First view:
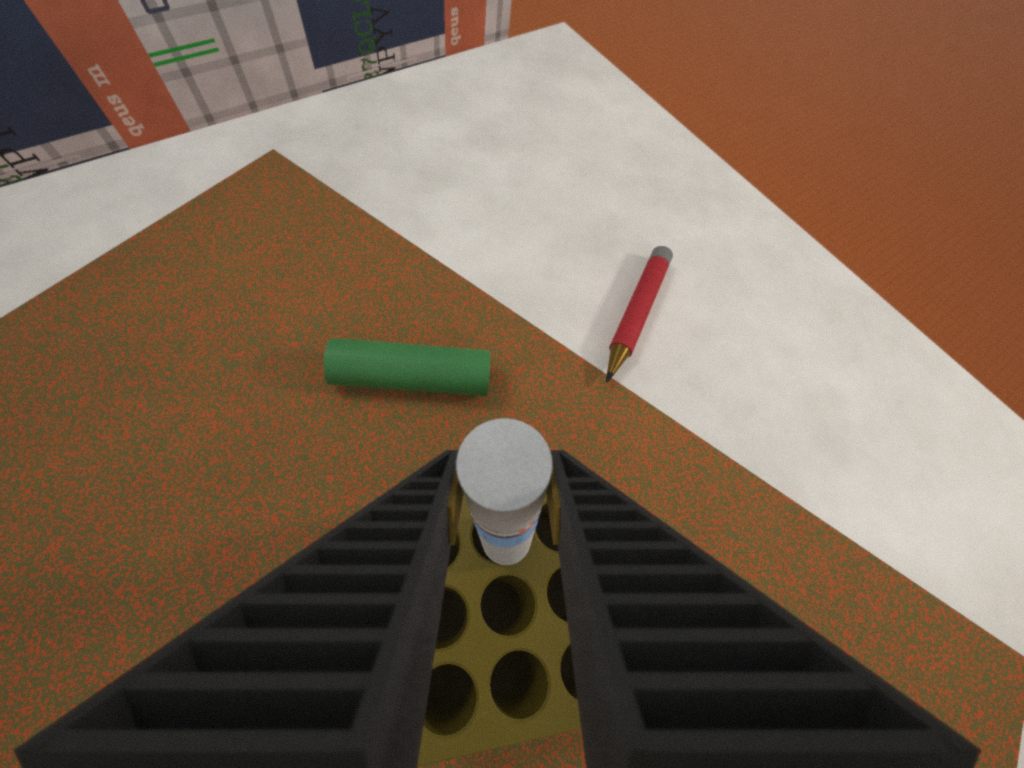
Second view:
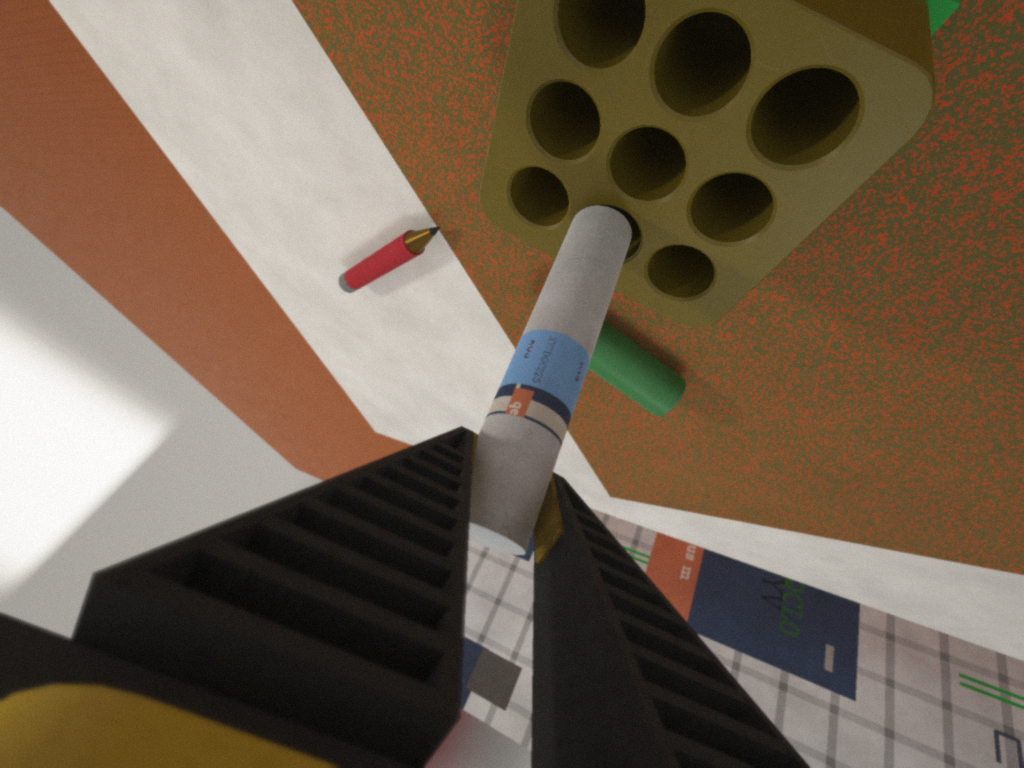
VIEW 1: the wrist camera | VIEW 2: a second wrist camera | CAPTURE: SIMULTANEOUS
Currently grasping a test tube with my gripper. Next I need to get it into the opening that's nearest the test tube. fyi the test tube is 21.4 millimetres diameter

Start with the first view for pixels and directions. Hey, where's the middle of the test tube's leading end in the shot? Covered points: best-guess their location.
(506, 539)
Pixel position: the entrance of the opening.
(498, 534)
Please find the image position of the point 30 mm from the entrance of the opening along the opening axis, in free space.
(504, 523)
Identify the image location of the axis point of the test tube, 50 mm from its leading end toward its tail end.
(505, 516)
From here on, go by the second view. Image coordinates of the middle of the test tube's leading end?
(601, 230)
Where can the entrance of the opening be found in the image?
(608, 236)
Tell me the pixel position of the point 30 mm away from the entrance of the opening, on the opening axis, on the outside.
(578, 290)
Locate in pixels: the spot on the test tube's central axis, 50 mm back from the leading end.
(559, 339)
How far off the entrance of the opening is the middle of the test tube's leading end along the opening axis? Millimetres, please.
2.3 mm
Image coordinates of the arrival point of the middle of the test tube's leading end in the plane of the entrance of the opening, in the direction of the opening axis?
(603, 226)
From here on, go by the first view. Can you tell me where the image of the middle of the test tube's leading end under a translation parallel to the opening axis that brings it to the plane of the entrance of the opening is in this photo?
(506, 540)
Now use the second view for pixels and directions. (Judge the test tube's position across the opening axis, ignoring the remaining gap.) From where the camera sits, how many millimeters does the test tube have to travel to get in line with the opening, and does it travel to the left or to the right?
3.1 mm, to the right
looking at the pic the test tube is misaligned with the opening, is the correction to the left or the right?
to the right
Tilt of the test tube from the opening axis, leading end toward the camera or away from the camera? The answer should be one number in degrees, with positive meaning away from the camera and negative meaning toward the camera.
-2.1
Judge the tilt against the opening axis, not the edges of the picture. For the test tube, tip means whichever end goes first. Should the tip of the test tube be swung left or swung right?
It should be swung right.
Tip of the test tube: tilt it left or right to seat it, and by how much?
Right by 5.7°
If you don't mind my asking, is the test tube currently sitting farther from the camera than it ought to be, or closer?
closer
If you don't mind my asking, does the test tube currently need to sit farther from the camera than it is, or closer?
farther
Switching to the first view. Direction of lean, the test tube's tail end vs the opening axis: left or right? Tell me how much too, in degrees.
left, 5.9°
